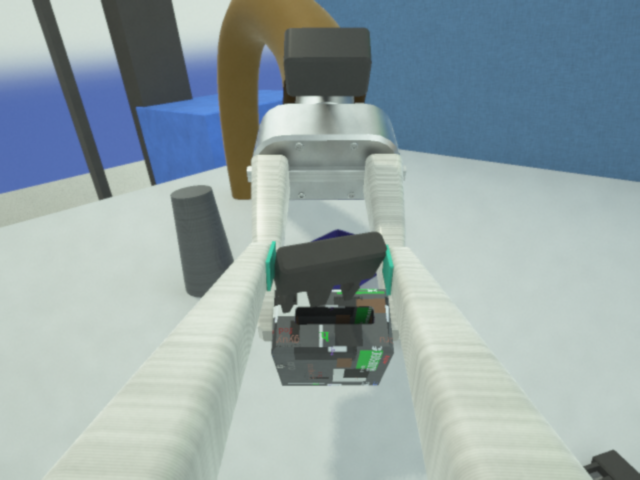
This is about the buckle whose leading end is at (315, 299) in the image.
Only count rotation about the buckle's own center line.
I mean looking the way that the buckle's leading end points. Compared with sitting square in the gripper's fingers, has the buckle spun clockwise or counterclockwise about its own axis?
Counterclockwise
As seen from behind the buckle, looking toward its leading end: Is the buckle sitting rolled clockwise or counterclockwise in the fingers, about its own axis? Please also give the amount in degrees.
Counterclockwise, 18 degrees
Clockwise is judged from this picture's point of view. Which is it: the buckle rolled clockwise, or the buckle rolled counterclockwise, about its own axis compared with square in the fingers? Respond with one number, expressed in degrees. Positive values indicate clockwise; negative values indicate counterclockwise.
-18
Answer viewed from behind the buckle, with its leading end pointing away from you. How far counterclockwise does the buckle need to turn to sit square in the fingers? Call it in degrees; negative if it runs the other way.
-18
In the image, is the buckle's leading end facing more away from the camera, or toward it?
Away
